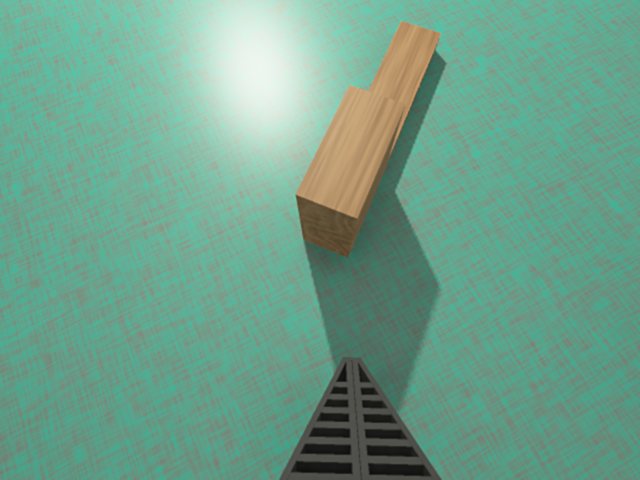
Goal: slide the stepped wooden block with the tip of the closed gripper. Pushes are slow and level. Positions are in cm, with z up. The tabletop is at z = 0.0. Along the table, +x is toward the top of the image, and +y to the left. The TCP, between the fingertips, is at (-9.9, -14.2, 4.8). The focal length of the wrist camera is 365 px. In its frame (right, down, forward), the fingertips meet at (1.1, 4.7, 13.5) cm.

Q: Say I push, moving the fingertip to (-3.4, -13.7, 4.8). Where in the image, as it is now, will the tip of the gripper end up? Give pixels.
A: (336, 206)

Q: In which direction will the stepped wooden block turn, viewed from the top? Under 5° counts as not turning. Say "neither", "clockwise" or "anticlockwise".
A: neither

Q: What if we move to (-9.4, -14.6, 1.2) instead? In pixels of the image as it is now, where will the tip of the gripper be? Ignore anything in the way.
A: (355, 354)

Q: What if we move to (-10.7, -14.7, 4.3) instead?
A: (363, 391)
